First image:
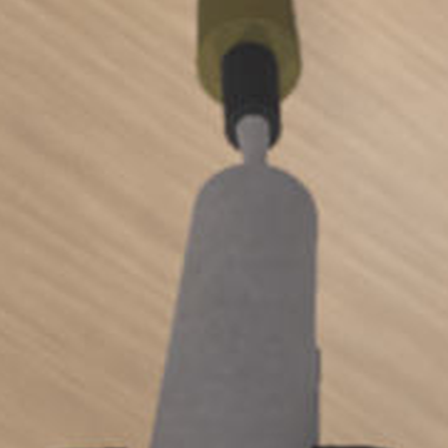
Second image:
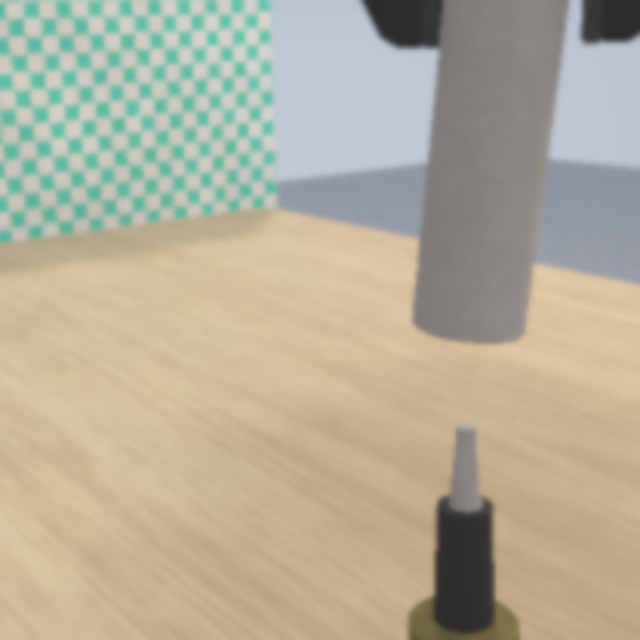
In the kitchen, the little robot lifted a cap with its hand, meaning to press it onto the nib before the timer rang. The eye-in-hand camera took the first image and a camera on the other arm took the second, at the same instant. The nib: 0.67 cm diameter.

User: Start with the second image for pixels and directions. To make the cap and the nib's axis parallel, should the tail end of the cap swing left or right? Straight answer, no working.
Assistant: left
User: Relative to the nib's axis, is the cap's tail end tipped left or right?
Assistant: right
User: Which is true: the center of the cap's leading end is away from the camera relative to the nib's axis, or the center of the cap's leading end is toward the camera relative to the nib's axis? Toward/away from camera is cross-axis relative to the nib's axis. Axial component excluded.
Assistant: toward
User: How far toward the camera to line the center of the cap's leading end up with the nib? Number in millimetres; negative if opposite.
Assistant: -3.6
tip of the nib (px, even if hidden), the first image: [256, 177]
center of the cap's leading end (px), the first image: [255, 215]
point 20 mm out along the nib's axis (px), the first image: [264, 312]
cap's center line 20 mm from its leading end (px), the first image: [238, 379]
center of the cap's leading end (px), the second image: [467, 328]
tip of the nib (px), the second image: [466, 425]
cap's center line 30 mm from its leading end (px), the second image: [504, 10]
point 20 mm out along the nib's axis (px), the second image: [468, 236]
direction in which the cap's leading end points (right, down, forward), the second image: [-0.06, 0.96, 0.27]
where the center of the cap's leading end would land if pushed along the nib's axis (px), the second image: [466, 438]
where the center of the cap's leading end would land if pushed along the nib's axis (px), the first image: [251, 145]
